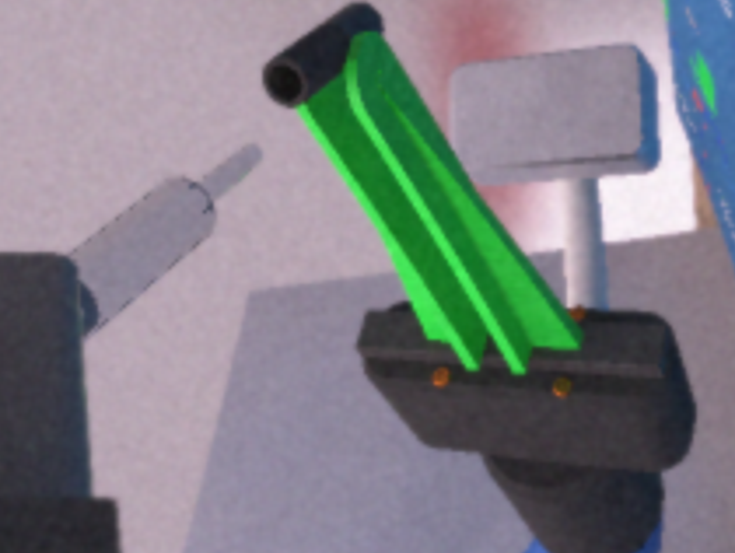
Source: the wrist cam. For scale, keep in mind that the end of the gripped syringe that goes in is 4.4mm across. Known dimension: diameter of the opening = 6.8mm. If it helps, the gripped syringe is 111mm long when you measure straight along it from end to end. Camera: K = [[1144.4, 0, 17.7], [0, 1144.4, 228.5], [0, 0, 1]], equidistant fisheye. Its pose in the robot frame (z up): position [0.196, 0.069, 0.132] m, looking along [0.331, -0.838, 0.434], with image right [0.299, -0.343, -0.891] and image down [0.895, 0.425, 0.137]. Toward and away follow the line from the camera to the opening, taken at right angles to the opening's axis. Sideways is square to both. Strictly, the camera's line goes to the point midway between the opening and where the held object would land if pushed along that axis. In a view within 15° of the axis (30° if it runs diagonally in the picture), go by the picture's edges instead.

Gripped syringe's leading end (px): x=253, y=153
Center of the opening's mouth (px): x=284, y=83
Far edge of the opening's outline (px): x=273, y=92
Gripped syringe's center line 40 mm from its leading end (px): x=108, y=271
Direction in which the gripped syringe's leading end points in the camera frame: [0.64, -0.45, 0.63]
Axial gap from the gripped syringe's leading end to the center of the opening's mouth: 21 mm
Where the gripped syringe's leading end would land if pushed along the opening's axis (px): x=311, y=105

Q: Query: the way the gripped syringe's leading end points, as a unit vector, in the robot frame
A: [0.00, -0.94, -0.35]

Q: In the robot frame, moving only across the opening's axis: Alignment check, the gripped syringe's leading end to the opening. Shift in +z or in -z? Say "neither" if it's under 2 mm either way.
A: +z

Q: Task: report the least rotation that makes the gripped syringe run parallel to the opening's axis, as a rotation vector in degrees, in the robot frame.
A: [0, 0, 0]

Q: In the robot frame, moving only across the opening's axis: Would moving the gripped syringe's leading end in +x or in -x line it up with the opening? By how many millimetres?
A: -x, 4 mm

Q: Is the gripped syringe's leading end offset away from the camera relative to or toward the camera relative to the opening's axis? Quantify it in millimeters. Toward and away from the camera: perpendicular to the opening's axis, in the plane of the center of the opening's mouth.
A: Toward, 2 mm

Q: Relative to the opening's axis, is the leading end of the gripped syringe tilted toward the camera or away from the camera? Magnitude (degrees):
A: 0.0°

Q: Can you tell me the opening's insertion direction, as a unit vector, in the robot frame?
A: [0.00, -0.94, -0.35]
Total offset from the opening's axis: 6 mm
